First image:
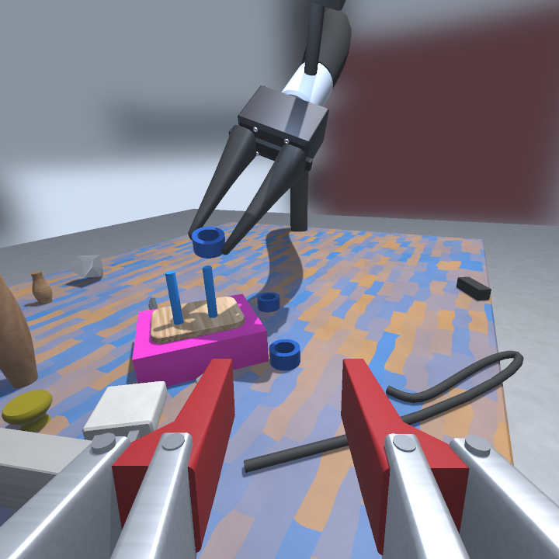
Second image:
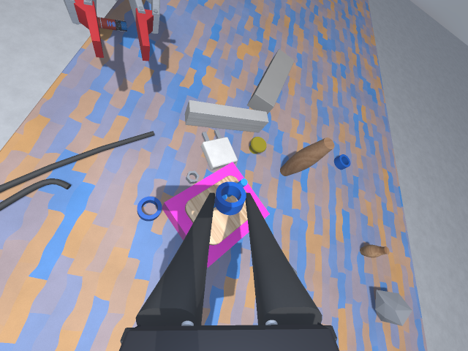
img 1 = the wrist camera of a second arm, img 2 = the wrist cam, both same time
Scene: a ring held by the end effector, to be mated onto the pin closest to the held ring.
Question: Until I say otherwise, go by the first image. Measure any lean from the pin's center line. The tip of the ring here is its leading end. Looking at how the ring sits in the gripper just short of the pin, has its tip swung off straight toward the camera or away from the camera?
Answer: Its tip has swung 21° away from the camera.
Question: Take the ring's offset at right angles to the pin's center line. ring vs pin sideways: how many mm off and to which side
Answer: 4 mm, right
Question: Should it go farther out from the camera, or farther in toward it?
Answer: Farther in toward the camera, 9 mm.
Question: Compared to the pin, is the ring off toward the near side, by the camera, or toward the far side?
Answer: Toward the far side, 9 mm.
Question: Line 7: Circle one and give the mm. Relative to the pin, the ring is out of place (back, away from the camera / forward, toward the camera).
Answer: Back, away from the camera, 9 mm
